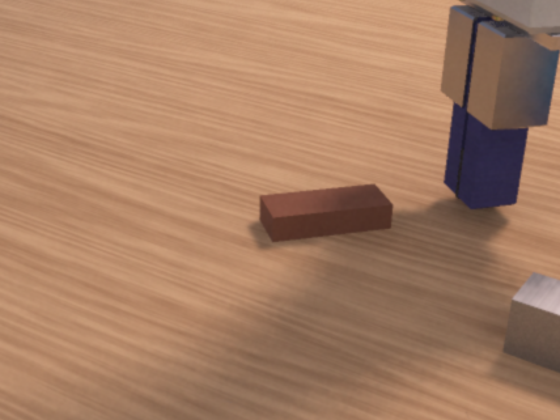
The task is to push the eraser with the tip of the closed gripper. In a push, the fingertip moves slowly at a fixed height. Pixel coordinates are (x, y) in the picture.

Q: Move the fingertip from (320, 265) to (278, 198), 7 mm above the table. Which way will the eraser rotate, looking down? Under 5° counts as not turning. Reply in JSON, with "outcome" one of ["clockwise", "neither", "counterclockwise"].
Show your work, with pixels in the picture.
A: In the picture, it goes mostly up.
The center of mass is at (325, 212).
The push's line passes left of the center of mass.
Pushing up, left of the center of mass, turns it clockwise.
Answer: {"outcome": "clockwise"}
